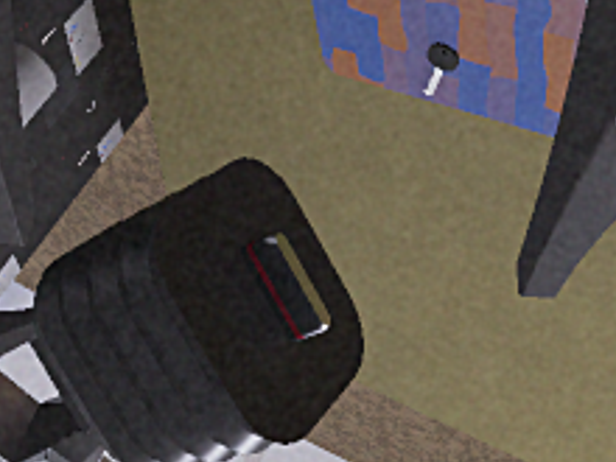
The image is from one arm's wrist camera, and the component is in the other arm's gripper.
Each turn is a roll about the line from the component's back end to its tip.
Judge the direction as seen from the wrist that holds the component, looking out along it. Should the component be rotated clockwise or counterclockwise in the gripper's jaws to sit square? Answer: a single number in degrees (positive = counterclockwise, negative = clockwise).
-24

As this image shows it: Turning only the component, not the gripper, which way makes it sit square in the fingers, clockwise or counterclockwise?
counterclockwise

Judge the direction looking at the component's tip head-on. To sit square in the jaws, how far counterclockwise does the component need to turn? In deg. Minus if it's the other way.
24
